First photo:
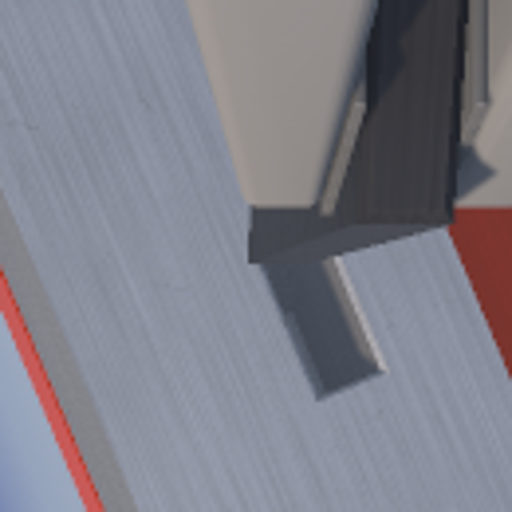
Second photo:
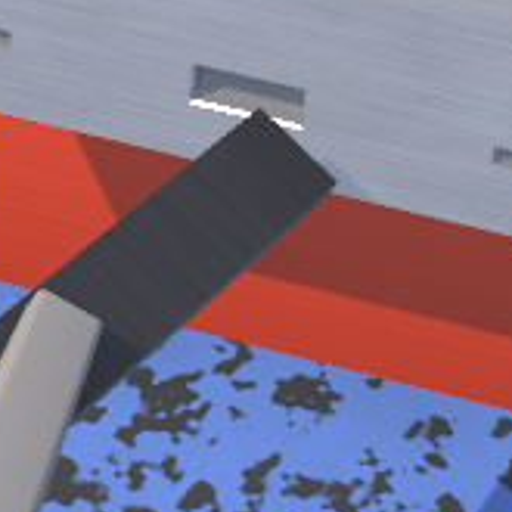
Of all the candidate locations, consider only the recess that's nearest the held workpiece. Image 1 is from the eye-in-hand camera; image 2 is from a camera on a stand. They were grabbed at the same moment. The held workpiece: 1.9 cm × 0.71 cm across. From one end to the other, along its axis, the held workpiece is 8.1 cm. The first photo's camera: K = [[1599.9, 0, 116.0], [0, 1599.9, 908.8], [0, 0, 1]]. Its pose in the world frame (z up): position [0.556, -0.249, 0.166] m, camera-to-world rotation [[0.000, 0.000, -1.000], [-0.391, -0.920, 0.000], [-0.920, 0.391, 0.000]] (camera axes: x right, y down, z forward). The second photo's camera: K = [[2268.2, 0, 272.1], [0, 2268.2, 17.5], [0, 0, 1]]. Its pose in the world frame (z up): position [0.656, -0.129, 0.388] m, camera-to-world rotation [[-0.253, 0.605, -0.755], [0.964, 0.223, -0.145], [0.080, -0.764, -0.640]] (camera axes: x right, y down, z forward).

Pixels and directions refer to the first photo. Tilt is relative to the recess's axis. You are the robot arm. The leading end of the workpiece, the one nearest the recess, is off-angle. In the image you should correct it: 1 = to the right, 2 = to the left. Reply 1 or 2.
1
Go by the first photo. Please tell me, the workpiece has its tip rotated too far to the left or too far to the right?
Too far to the left.
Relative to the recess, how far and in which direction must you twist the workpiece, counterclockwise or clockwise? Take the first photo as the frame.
Twist it 23° counterclockwise.
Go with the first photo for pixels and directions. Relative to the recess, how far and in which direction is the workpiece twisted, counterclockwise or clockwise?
It's twisted 23° clockwise.
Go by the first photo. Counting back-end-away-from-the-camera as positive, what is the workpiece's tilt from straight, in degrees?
-19 degrees
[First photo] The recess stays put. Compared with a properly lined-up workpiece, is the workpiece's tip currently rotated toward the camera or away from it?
The tip is rotated 19° away from the camera.
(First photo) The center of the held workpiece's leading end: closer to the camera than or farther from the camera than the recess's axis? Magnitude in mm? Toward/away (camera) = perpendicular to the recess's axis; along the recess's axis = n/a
farther, 8.0 mm
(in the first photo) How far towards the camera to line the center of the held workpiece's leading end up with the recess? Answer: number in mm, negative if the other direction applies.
+8.0
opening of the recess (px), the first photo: x=319, y=307
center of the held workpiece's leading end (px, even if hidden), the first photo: x=280, y=177
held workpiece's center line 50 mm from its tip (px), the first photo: x=346, y=127
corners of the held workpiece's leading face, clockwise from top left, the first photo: x=260, y=95, x=305, y=95, x=299, y=256, x=255, y=256
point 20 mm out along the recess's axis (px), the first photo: x=341, y=240
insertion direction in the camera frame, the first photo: [0.00, 0.00, 1.00]
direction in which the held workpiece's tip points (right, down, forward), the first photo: [-0.02, -0.34, 0.94]
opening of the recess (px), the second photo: x=247, y=97
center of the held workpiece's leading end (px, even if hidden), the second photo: x=292, y=153
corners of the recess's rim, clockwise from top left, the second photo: x=195, y=66, x=304, y=92, x=300, y=127, x=192, y=101
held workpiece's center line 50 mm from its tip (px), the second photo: x=125, y=295
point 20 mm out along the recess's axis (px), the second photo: x=218, y=169
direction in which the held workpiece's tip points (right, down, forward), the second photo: [0.54, -0.41, 0.74]
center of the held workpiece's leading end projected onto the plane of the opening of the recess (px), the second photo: x=311, y=104
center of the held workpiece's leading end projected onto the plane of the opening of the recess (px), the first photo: x=268, y=226
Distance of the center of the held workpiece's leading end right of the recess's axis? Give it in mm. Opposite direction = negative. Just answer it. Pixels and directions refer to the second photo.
+11.1
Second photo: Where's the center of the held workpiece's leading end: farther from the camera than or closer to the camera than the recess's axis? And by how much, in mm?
closer, 4.1 mm
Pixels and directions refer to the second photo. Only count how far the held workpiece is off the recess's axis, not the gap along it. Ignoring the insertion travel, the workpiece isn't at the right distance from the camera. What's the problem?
It's too close to the camera.
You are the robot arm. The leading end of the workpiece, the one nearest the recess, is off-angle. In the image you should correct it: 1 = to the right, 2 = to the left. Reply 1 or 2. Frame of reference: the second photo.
2
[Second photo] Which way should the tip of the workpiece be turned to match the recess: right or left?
Left
